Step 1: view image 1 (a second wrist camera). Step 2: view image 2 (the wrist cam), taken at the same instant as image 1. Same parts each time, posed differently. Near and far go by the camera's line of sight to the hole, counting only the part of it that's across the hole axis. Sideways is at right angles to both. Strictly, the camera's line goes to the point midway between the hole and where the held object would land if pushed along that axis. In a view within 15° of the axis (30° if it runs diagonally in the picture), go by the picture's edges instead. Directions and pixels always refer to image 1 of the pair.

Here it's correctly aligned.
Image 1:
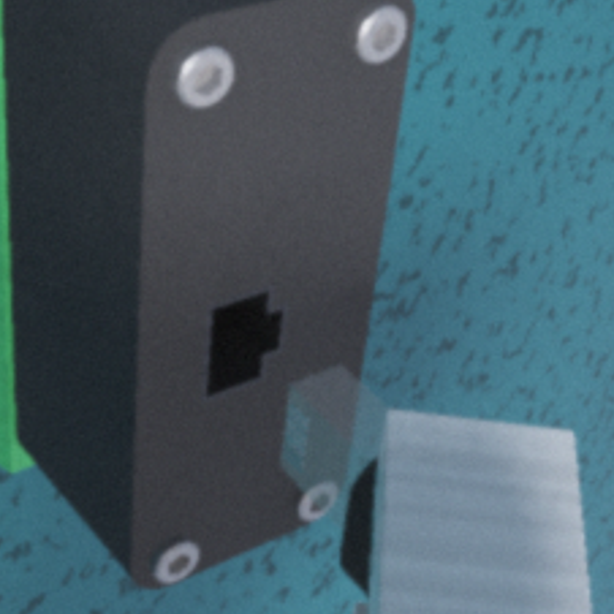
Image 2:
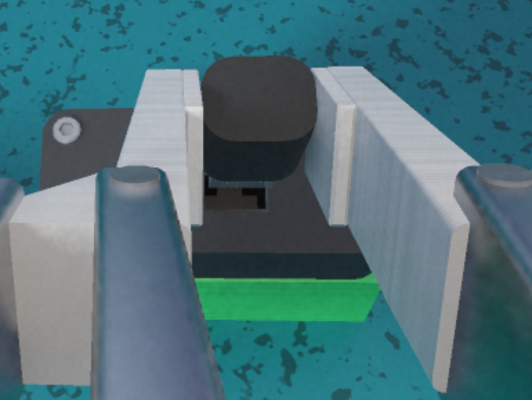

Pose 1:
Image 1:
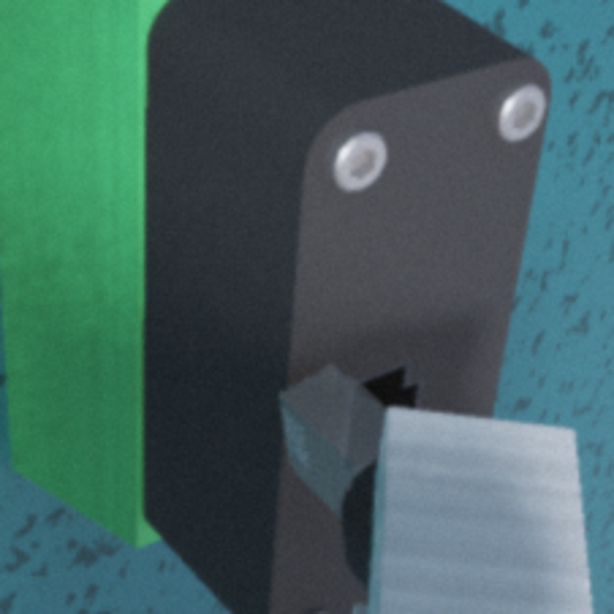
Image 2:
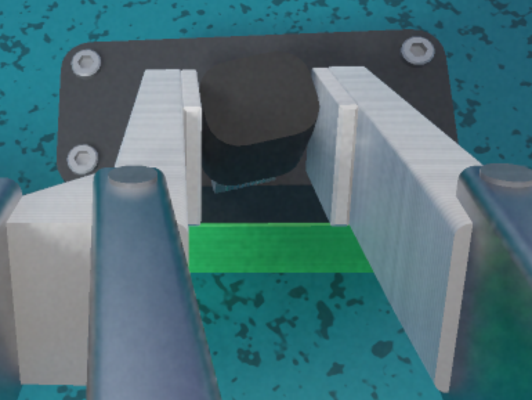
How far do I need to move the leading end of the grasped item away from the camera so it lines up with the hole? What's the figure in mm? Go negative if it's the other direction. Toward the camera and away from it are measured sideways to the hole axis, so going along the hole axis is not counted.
10.3
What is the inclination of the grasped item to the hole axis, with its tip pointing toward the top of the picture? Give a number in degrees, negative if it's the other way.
1.6
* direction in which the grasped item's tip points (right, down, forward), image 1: [-0.63, -0.58, 0.52]
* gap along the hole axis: 0.7 mm

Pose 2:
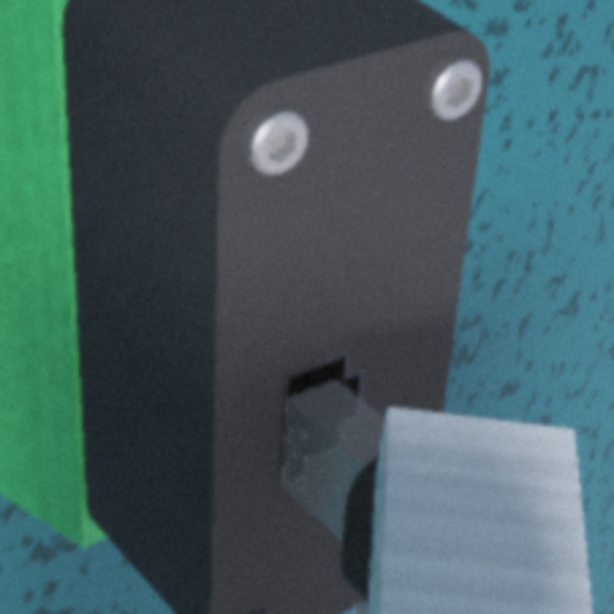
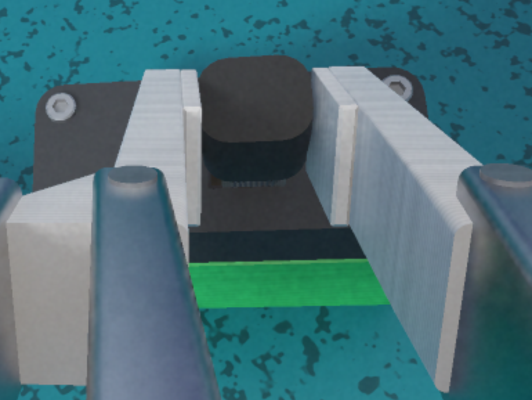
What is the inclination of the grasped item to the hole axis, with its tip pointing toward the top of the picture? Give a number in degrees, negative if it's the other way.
-1.6
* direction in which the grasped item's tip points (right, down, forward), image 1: [-0.63, -0.51, 0.58]
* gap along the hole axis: 0.7 mm

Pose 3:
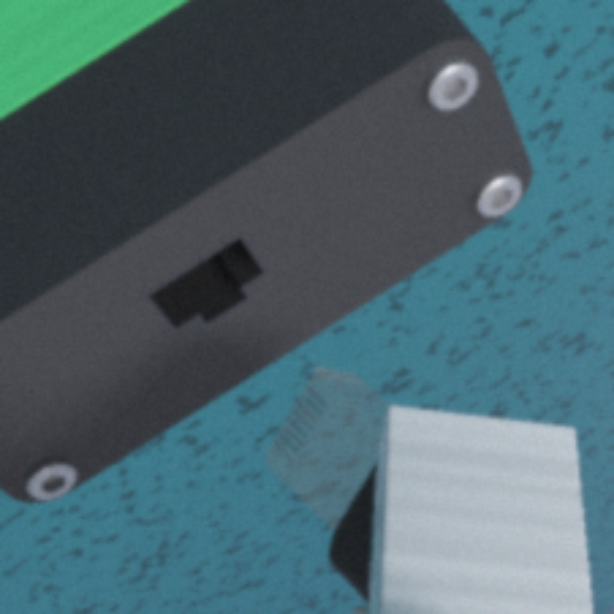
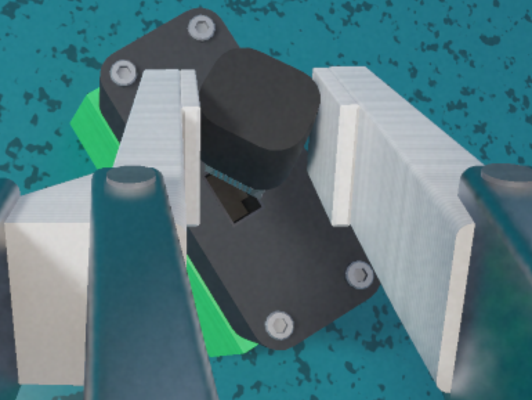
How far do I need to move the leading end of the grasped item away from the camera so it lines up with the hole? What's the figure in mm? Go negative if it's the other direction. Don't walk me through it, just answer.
2.5
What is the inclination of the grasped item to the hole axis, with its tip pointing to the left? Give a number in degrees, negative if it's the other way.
12.0
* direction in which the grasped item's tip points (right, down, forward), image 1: [-0.63, -0.58, 0.52]
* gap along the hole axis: 25.2 mm

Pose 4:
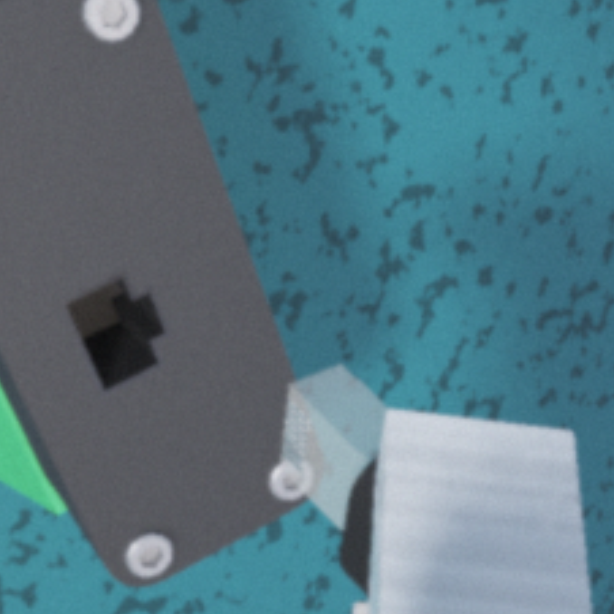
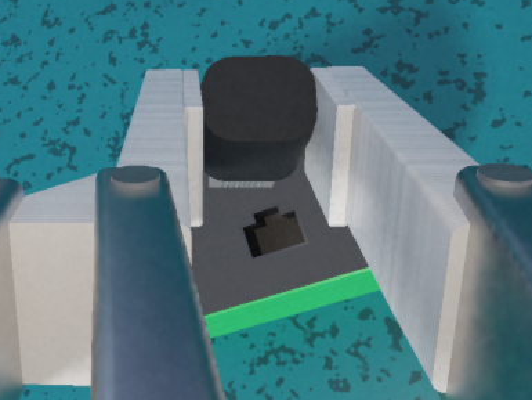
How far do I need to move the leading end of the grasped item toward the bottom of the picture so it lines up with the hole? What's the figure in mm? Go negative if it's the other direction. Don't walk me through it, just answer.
0.8
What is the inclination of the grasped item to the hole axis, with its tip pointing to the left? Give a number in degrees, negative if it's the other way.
11.7
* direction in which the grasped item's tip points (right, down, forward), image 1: [-0.63, -0.58, 0.52]
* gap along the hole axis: 31.9 mm

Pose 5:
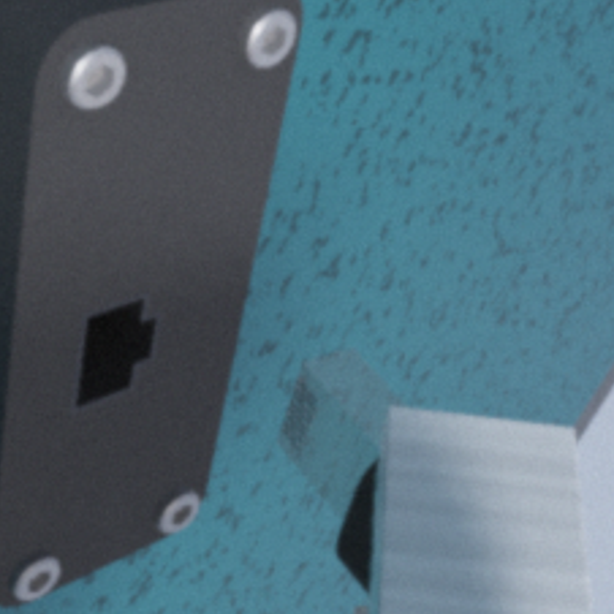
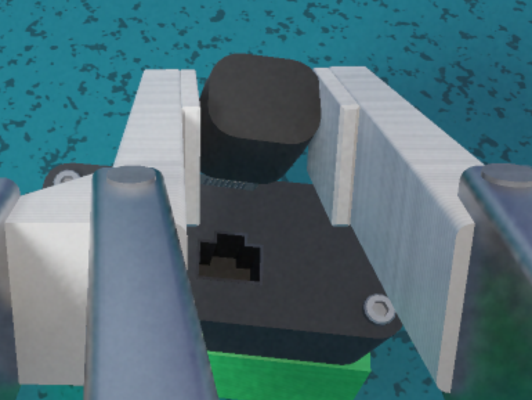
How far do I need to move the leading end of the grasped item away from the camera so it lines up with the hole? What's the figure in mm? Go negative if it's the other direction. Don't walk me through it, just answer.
-4.9
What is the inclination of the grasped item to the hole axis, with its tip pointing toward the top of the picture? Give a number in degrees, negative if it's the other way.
7.1
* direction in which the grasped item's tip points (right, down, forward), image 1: [-0.60, -0.66, 0.44]
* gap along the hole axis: 18.9 mm
